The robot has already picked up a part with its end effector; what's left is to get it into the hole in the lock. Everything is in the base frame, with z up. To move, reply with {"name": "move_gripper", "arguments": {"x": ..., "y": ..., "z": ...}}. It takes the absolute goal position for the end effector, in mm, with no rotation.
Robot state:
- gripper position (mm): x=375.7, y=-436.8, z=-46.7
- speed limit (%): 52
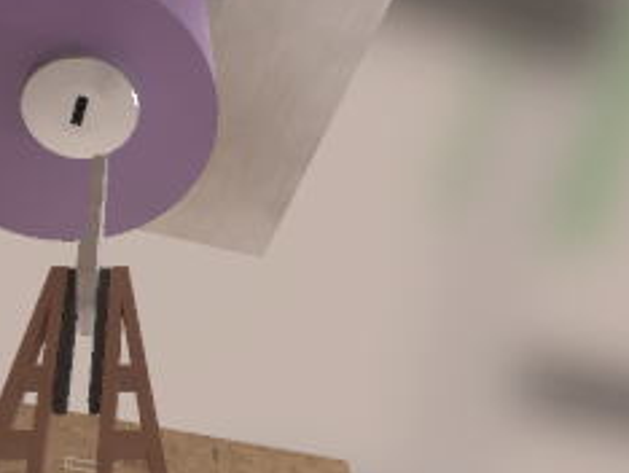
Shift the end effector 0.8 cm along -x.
{"name": "move_gripper", "arguments": {"x": 367.7, "y": -436.8, "z": -46.7}}
